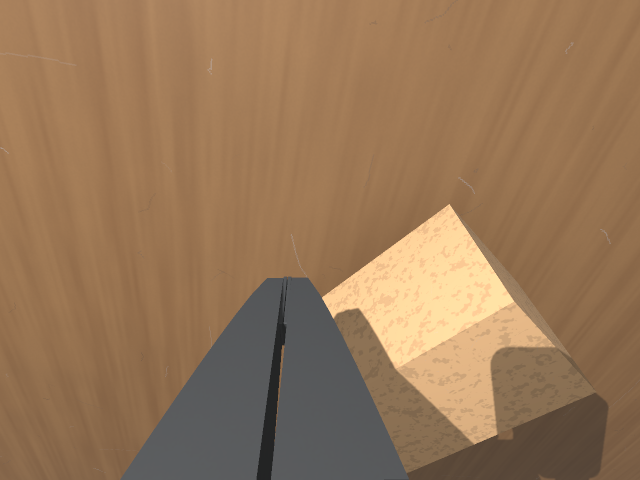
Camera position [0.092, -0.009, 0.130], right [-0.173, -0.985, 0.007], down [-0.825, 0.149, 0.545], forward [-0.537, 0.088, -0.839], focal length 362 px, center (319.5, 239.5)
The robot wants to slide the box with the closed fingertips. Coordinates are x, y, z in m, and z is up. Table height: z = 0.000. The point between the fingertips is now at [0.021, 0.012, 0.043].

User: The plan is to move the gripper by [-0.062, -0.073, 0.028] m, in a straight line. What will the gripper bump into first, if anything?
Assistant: The box

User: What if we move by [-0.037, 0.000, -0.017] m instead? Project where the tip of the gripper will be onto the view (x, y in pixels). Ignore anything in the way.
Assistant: [311, 330]

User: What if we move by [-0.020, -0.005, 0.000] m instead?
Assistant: [315, 330]

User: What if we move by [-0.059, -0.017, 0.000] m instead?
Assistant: [362, 394]

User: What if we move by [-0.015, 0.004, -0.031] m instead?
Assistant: [291, 267]

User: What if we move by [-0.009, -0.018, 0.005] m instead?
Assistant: [352, 312]

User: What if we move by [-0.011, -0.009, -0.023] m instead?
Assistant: [322, 266]

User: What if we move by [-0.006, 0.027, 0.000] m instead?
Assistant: [211, 311]

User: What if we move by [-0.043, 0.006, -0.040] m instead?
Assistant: [302, 301]
